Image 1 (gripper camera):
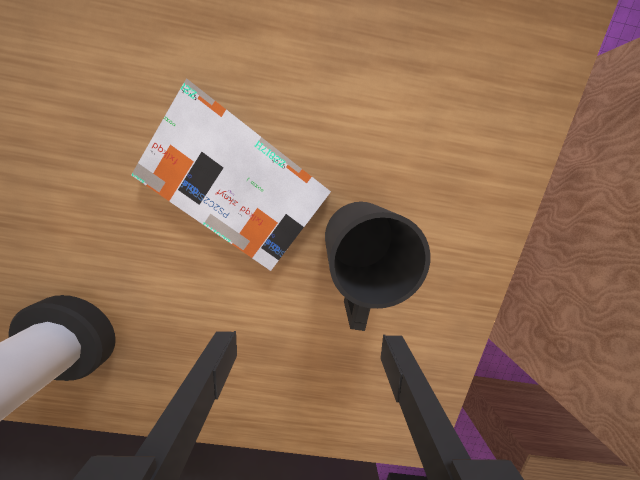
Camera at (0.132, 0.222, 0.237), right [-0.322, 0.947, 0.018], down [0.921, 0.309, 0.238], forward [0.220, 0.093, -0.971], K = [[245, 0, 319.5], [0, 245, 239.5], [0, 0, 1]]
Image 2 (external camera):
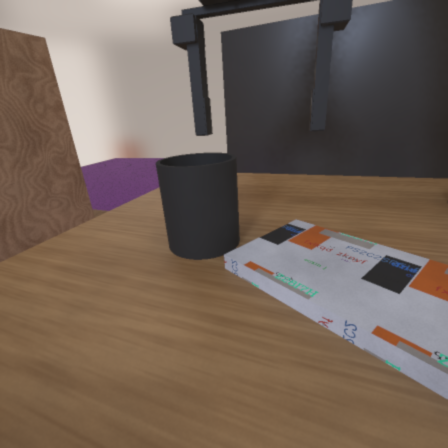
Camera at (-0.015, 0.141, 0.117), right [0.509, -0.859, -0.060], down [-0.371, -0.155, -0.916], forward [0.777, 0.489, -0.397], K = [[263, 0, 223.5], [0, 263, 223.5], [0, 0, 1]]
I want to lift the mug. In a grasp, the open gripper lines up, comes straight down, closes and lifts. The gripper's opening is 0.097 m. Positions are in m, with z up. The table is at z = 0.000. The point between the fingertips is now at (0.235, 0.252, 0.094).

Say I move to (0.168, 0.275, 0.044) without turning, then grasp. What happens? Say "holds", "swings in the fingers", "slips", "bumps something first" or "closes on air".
holds

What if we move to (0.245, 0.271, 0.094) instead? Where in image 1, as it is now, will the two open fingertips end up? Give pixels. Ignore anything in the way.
(259, 362) and (400, 365)

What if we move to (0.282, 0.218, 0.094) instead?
(172, 385) and (311, 387)

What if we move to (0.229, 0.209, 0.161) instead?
(75, 411) and (330, 415)

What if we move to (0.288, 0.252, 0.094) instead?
(218, 404) and (354, 406)

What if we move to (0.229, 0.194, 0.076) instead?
(166, 297) and (303, 301)

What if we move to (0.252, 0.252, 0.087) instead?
(234, 356) and (370, 359)

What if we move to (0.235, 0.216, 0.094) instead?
(182, 328) and (331, 331)

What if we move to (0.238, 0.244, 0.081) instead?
(230, 331) and (364, 334)
